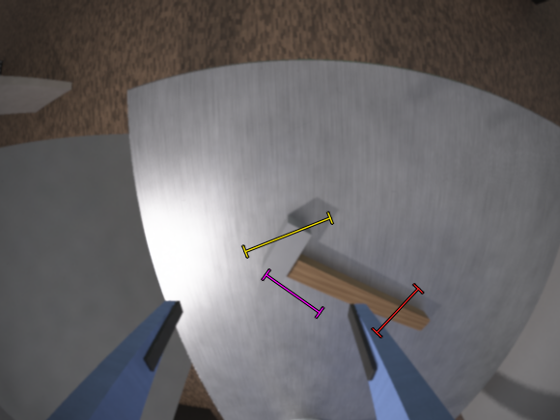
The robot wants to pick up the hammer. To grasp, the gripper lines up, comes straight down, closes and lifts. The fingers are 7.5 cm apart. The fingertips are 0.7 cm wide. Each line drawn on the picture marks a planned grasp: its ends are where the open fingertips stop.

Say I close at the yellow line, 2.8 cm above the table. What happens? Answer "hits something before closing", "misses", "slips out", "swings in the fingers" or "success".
misses
